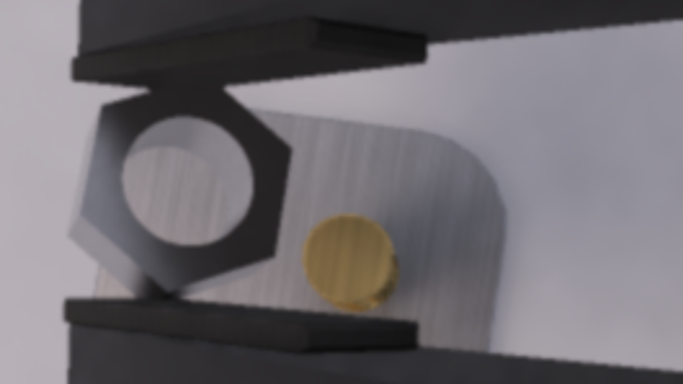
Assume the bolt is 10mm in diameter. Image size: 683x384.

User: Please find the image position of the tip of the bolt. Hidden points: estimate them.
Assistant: (347, 257)

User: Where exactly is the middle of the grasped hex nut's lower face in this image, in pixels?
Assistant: (167, 205)

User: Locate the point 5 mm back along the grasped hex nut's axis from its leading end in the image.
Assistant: (179, 191)

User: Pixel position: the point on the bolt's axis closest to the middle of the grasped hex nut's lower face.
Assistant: (319, 217)

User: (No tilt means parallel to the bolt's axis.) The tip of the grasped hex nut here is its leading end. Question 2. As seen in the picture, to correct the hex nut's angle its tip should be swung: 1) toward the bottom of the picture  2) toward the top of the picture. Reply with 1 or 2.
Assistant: 2

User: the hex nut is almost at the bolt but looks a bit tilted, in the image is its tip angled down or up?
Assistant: its tip is angled down.

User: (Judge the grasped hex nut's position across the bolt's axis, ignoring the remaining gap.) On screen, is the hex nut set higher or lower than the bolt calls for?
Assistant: higher

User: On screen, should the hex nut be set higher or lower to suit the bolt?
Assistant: lower

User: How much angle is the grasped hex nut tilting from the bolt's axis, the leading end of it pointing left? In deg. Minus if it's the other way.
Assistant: 23

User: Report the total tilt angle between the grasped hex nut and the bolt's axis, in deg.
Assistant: 23

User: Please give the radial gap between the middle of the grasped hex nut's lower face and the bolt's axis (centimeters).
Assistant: 1.29
